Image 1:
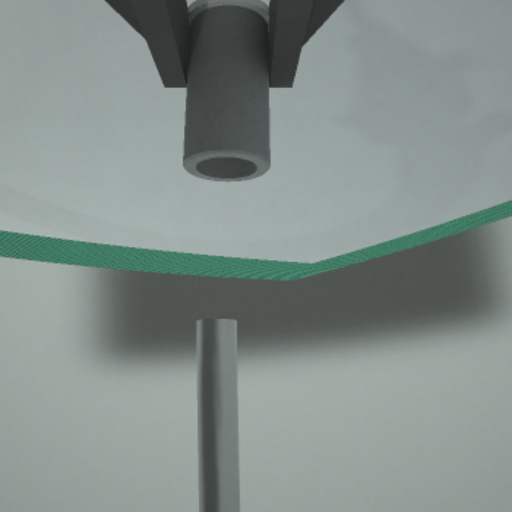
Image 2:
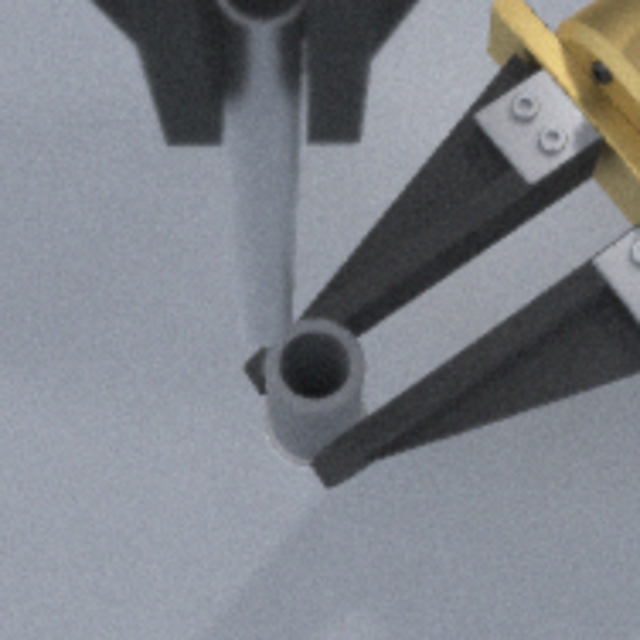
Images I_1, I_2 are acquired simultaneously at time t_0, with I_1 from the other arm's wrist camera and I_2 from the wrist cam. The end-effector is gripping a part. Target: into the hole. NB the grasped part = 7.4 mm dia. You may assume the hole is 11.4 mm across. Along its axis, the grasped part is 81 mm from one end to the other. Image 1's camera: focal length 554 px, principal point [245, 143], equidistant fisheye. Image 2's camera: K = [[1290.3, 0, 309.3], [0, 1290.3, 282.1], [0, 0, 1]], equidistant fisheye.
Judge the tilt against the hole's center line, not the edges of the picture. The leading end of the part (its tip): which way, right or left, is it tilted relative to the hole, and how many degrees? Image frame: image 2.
Left, 2°
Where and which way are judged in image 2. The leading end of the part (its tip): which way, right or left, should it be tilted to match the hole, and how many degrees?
Right, 2°
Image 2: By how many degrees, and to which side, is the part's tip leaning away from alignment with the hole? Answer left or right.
2 degrees, left
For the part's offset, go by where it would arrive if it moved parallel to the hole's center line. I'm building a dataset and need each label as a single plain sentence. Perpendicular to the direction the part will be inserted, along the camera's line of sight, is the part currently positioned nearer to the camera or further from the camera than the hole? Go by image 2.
It is positioned nearer to the camera.
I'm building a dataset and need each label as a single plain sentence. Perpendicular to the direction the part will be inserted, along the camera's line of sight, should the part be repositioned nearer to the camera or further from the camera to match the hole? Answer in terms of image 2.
It should be repositioned further from the camera.
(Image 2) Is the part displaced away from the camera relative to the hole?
No
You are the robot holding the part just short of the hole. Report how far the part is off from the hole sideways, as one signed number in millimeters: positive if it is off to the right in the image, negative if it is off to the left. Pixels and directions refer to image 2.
-7 mm
